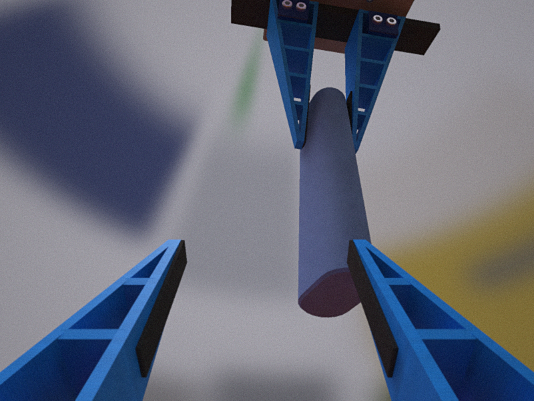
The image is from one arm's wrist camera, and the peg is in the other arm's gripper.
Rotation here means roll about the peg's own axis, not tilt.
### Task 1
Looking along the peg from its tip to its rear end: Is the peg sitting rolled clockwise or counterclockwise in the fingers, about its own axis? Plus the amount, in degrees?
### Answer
Clockwise, 17°
